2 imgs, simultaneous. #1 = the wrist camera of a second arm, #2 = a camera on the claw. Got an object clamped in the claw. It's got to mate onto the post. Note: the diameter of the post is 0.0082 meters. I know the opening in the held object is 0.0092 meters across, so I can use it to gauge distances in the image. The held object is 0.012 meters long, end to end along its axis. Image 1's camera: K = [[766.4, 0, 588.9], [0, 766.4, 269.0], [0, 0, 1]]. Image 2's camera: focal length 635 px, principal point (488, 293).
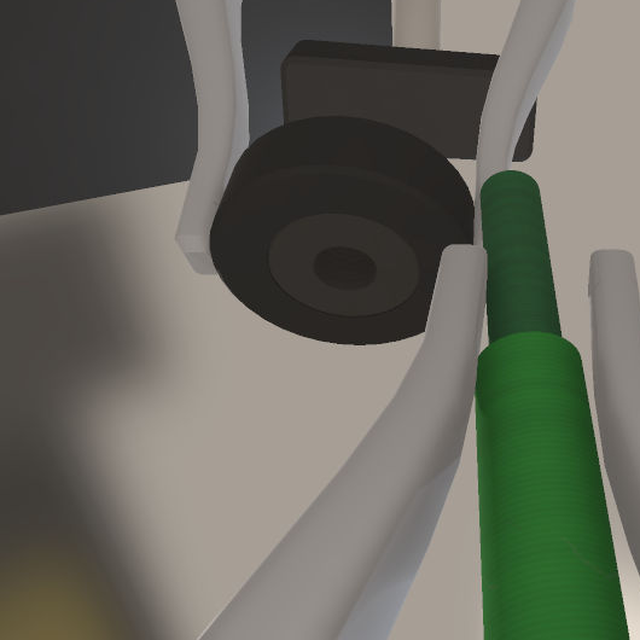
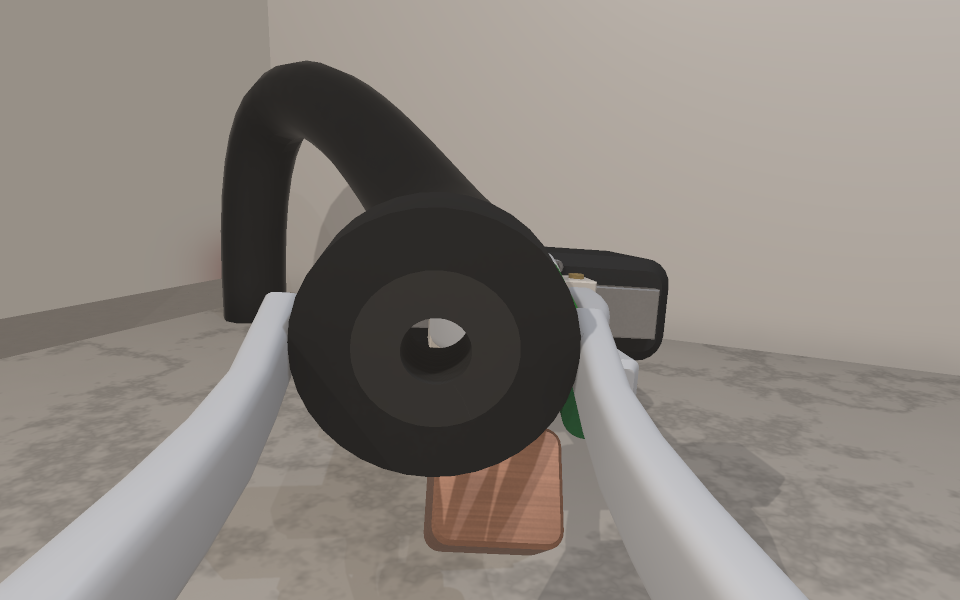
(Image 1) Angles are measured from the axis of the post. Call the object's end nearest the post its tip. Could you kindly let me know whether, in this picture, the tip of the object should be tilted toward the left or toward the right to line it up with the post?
The tip should be tilted toward the right.
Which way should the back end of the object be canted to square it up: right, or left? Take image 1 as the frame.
It should be canted left.
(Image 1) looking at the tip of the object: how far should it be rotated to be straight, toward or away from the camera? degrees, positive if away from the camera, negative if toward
-3.7°
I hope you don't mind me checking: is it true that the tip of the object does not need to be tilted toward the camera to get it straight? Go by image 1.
No
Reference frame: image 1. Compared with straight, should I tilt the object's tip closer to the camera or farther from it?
Closer to the camera.
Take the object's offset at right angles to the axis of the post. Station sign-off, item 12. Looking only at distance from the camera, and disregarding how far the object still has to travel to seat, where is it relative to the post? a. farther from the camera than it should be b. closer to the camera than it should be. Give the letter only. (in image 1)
a
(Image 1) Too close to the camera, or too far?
Too far.
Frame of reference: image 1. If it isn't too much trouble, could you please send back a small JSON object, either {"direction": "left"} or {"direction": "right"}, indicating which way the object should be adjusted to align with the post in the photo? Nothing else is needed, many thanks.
{"direction": "right"}
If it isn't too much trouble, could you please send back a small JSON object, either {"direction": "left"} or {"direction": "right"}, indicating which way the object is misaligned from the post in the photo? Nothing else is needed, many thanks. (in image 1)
{"direction": "left"}
